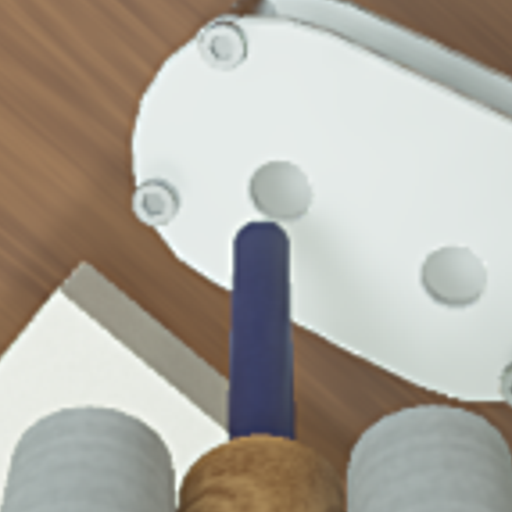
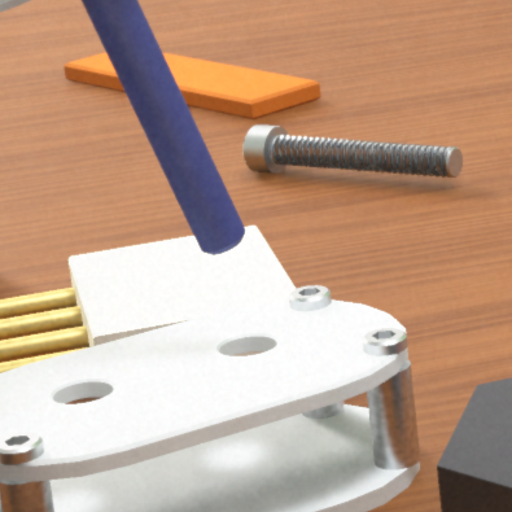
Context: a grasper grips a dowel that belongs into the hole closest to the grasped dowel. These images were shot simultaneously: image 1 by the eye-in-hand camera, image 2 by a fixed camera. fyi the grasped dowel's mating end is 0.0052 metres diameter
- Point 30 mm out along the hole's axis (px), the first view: (204, 310)
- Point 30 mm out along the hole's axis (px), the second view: (214, 77)
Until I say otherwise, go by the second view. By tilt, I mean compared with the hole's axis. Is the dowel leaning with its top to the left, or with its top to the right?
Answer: Top to the left
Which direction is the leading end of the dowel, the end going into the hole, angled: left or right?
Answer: right
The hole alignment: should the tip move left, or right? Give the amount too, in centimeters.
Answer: Right, 0.10 cm
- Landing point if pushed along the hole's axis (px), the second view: (238, 345)
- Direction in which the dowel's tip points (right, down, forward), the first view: [0.00, -0.41, 0.91]
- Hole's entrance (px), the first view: (280, 191)
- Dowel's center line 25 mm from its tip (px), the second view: (127, 38)
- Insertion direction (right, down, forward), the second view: [0.09, 0.96, 0.26]
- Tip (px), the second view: (226, 246)
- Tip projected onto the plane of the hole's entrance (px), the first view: (286, 199)
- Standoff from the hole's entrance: 1.14 cm
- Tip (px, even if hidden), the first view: (261, 239)
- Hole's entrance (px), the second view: (247, 344)
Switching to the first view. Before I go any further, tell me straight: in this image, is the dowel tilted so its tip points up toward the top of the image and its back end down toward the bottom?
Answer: Yes
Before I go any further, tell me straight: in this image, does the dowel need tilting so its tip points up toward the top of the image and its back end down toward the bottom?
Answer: No
